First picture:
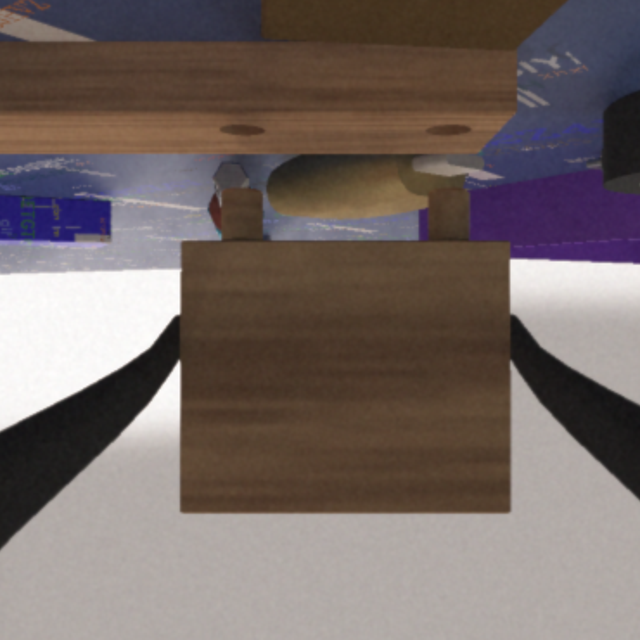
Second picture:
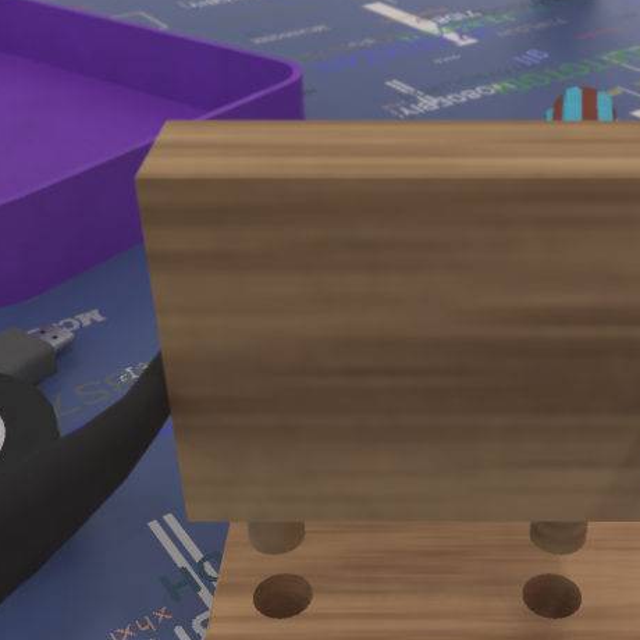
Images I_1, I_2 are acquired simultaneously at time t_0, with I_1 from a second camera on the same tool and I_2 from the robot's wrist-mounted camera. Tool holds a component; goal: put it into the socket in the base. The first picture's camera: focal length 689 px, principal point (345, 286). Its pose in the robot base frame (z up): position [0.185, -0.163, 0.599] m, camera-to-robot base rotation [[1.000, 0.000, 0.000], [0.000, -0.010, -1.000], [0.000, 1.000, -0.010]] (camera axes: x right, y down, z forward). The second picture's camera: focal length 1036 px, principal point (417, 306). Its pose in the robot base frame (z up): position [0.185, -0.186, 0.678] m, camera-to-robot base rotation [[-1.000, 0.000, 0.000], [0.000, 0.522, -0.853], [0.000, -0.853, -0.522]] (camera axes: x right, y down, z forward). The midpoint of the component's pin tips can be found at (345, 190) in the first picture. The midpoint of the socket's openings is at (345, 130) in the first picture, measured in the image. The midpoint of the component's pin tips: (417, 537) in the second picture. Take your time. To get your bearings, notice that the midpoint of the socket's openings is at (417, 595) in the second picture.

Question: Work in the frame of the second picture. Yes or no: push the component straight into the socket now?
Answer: Yes. It's lined up and straight, so guide it straight in.
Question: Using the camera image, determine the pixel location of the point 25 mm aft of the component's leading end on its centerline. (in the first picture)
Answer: (345, 329)
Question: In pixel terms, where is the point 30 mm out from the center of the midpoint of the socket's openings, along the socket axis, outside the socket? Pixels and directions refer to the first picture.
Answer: (345, 297)
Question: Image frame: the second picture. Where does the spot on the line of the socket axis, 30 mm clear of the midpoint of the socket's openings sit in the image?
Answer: (417, 422)
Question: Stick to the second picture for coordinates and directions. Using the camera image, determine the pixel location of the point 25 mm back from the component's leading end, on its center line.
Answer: (417, 383)
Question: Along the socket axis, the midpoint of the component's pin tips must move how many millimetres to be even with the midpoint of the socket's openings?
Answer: 10.8 mm
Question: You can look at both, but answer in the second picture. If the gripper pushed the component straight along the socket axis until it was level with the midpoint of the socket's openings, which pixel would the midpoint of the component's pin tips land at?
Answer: (417, 595)
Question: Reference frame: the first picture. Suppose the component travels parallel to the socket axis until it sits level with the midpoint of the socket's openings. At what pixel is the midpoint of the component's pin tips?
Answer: (345, 130)
